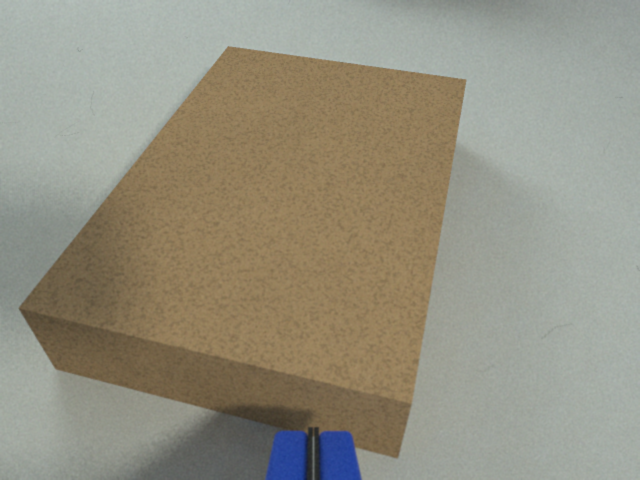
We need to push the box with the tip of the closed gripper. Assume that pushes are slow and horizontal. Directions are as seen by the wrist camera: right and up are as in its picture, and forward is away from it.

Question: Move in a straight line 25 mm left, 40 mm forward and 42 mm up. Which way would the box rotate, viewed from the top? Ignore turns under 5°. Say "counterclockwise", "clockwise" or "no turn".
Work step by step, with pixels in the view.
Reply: The push goes from [313, 450] to [223, 245].
In the view, it goes mostly up.
The center of mass is at [292, 202]. Projected to the push's height, it's at [291, 181].
The push's line passes left of the center of mass.
Pushing up, left of the center of mass, turns it clockwise.
Answer: clockwise

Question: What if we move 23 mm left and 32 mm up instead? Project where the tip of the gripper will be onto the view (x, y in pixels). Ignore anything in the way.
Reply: [199, 295]
